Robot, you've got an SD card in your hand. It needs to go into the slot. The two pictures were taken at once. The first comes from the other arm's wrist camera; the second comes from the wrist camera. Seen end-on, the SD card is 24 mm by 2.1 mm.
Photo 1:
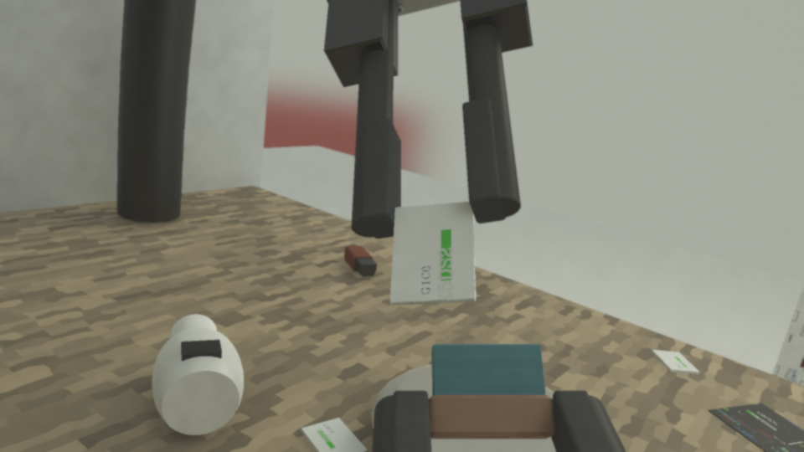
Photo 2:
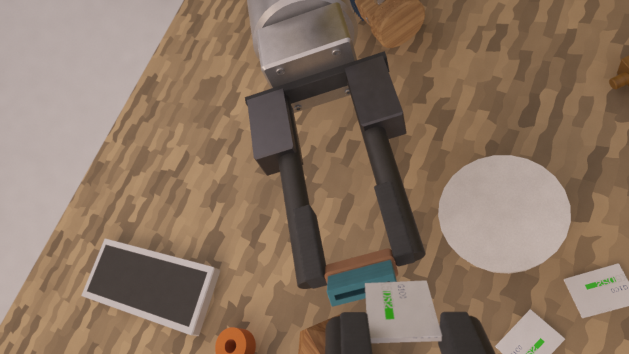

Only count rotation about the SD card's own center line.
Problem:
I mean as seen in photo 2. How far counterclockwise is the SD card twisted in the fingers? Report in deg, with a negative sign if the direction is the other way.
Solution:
4

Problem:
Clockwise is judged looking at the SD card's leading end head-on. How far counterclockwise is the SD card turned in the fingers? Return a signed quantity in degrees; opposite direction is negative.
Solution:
-4

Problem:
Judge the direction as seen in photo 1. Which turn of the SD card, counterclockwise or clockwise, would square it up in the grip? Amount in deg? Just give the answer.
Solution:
Counterclockwise, 4°

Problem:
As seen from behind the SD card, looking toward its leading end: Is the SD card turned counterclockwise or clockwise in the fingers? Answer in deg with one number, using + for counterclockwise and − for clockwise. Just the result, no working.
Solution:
4
